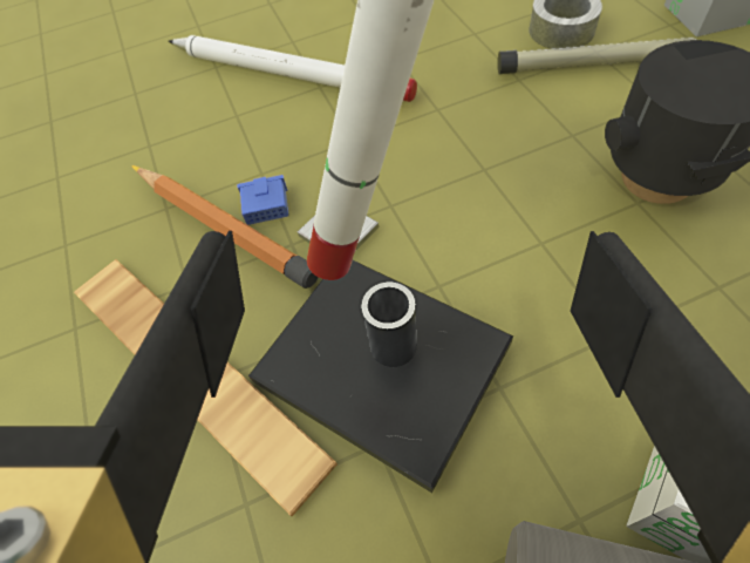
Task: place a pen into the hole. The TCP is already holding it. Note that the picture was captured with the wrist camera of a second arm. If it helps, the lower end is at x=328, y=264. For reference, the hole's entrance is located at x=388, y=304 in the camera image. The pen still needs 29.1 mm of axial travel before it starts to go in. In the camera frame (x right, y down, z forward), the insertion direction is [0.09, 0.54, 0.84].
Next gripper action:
Swing the pen's rear end 18° left, pivoting on its lower end. Shift the pen 13.3 mm right and 2.6 mm away from the camera. Then guide it straight in.

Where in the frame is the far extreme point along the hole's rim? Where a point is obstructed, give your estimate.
x=384, y=287

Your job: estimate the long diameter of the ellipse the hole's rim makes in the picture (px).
42 px

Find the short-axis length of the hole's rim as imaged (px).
36 px

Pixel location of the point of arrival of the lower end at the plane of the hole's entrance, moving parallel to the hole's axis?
x=344, y=321
